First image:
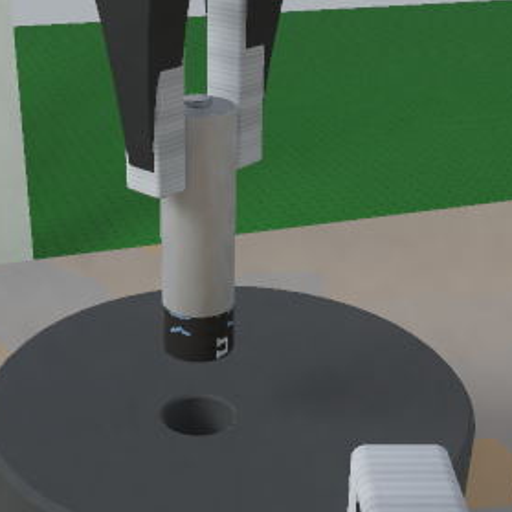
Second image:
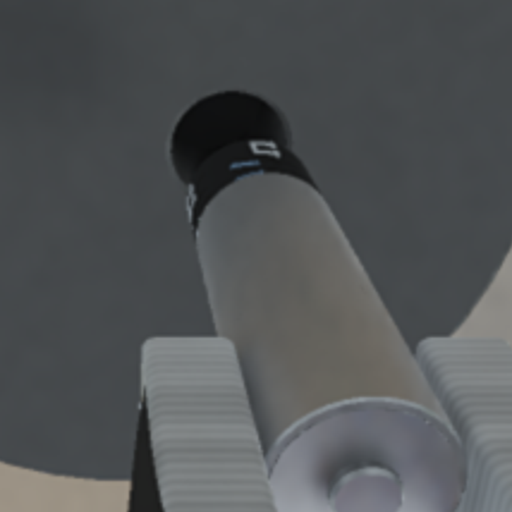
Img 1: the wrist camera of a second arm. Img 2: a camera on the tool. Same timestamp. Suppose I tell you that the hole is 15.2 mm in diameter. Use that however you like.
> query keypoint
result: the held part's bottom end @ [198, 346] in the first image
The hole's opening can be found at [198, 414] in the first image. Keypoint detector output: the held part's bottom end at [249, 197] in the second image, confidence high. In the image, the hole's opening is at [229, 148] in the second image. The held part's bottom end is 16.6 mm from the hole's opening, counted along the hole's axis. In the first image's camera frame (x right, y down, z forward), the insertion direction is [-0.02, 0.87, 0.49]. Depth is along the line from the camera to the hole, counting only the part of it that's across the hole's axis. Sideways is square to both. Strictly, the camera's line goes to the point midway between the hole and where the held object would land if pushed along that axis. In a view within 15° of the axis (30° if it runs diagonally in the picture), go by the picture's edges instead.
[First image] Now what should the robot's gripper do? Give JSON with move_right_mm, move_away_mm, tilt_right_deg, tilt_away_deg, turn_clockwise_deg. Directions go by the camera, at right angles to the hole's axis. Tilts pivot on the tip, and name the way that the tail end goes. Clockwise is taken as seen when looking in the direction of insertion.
{"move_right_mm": 0.0, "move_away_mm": 0.2, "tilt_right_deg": 0, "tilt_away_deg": 0, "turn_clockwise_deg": 0}
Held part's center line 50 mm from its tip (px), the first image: [197, 104]
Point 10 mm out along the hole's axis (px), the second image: [239, 177]
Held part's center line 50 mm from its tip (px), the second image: [363, 487]
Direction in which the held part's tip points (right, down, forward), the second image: [0.00, -0.43, 0.90]
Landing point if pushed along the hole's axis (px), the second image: [230, 147]
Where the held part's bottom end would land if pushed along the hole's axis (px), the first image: [198, 414]
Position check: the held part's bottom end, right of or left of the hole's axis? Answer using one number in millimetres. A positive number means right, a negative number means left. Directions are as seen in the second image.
+0.2
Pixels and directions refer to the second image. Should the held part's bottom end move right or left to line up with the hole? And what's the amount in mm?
Left, 0.2 mm
